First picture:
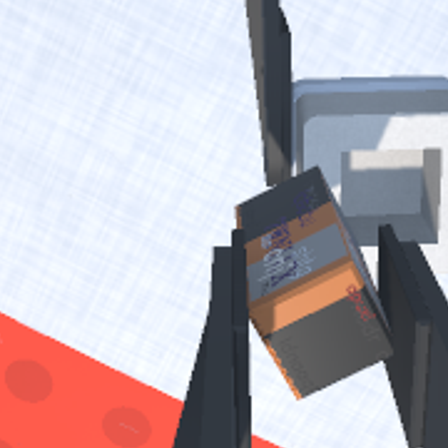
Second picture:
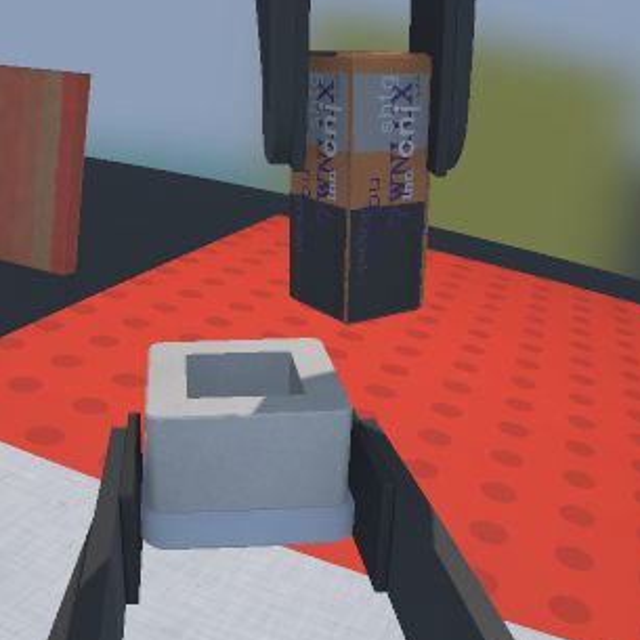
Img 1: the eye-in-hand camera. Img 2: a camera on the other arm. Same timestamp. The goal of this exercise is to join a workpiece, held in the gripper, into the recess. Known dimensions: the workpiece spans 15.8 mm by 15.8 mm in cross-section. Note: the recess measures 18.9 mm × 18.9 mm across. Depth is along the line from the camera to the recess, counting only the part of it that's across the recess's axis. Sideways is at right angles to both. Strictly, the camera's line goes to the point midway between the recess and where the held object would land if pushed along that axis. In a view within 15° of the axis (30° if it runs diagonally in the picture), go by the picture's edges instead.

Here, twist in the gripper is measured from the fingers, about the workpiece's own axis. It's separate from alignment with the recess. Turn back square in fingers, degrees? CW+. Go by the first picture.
+26.2°
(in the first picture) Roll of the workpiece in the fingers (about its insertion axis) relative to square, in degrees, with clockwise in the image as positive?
-26.2°
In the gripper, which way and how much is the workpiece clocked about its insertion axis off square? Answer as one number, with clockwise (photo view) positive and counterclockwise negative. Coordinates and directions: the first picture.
-26.2°
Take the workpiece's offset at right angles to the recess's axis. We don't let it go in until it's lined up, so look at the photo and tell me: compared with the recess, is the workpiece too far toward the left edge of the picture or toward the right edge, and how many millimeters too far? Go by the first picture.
Toward the left edge, 17.2 mm
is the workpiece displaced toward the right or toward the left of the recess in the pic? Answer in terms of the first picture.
toward the left
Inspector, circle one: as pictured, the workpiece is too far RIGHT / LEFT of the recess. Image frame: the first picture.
Left
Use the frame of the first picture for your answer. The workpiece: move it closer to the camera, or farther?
Farther
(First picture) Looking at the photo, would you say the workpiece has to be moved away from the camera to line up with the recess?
Yes
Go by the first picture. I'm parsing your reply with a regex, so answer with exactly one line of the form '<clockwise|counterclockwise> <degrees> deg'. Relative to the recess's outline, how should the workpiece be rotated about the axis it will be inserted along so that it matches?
clockwise 26.2 deg
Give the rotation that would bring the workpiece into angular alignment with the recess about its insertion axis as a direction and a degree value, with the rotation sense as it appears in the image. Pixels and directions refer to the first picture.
clockwise 26.2 deg
